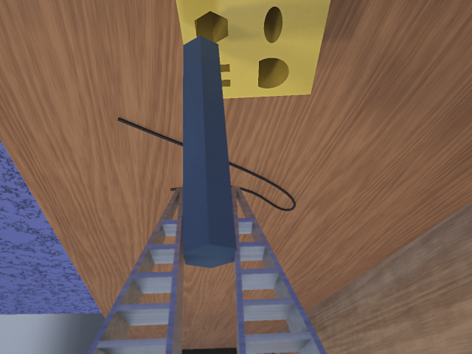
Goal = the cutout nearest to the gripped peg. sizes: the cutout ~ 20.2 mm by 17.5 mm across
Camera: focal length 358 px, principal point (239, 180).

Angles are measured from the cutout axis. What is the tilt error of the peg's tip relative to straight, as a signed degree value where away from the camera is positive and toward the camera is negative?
+3°
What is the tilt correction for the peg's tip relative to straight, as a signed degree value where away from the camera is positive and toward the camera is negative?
-3°
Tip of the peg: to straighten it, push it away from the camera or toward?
Toward
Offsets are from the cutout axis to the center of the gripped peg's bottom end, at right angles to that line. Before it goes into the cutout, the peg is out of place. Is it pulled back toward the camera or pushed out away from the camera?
Pulled back
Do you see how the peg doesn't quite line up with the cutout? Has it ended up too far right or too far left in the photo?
It's ended up too far left.
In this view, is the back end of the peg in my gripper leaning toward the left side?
No
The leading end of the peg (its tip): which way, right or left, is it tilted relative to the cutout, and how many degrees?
Left, 2°
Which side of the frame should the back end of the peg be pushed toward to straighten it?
Left
